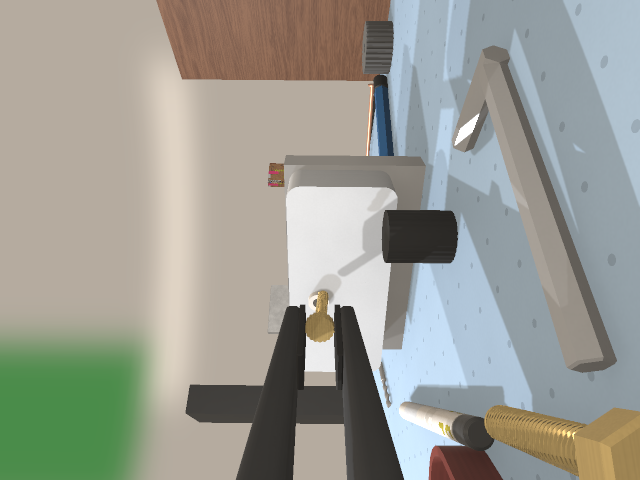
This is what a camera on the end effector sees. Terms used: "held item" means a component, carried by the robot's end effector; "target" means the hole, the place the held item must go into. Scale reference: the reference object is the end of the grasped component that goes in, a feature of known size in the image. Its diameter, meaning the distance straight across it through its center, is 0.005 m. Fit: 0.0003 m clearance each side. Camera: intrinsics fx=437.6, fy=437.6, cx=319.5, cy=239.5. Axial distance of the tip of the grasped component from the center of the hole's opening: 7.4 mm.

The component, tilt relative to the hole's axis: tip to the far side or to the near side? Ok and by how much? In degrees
far side, 9°
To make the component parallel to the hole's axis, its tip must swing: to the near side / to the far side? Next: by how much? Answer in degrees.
near side, 9°
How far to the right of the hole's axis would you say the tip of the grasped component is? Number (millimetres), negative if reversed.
2.1
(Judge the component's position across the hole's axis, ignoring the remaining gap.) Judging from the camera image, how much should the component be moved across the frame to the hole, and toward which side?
2.1 mm toward the left
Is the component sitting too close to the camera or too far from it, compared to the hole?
Too close
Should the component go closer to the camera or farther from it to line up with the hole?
Farther
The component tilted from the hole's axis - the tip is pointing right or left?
right
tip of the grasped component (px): [323, 295]
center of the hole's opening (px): [318, 303]
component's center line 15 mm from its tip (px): [321, 311]
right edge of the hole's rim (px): [324, 303]
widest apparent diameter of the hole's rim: 12 px
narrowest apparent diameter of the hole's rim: 9 px
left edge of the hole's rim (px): [312, 303]
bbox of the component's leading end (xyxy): [317, 290, 328, 299]
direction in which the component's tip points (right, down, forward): [0.06, -0.36, 0.93]
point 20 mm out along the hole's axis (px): [318, 331]
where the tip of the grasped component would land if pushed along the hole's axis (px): [323, 285]
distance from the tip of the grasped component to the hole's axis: 10.6 mm
